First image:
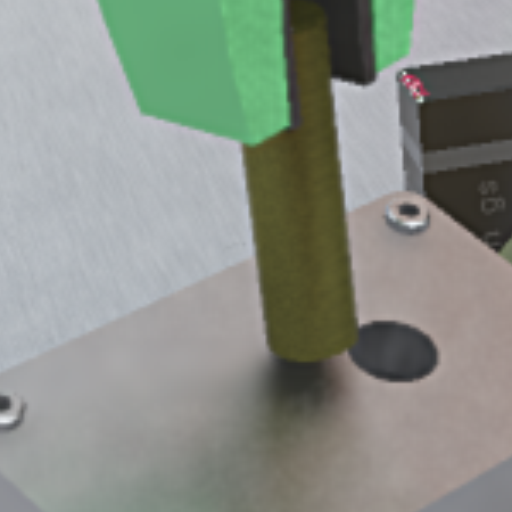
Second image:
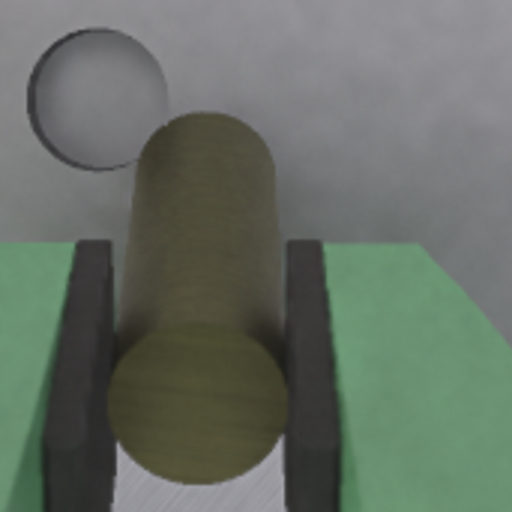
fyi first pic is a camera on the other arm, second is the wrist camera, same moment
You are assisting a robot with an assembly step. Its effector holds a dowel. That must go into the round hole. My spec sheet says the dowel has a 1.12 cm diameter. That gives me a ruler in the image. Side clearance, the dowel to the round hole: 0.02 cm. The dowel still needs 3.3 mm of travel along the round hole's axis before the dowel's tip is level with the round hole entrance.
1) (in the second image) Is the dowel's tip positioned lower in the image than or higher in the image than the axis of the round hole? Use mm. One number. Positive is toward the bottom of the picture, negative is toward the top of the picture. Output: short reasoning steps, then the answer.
Tip at (205, 179), round hole at (97, 100)
Gap along the axis ≈ 3.3 mm
Pushed straight in, it lands at (205, 177)
Its miss has a component of 77.0 px toward the bottom of the picture
Scale that way ≈ 12.39 px/mm
Offset = 77.0 / 12.39 = 6.2 mm
Answer: 6.2

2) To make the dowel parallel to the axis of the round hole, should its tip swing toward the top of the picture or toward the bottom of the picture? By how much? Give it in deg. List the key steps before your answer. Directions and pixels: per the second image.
Tip at (205, 179)
30 mm back along its center line: (200, 330)
If it were straight, that would be at (203, 198)
The difference has a component of 133.8 px toward the bottom of the picture
At about 15.06 px/mm, that's 133.8 / 15.06 = 8.9 mm
Its rear end leans asin(8.9 / 30) = 17° that way, so its tip points toward the top of the picture
Answer: Down, 17°
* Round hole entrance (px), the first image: (393, 351)
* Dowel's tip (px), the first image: (312, 337)
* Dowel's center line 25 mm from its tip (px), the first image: (290, 150)
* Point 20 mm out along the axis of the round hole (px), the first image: (418, 225)
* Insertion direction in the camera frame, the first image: [-0.22, 0.70, 0.67]
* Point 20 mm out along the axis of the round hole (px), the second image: (81, 101)
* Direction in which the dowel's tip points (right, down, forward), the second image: [0.02, -0.42, 0.91]
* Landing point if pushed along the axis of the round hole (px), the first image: (309, 357)
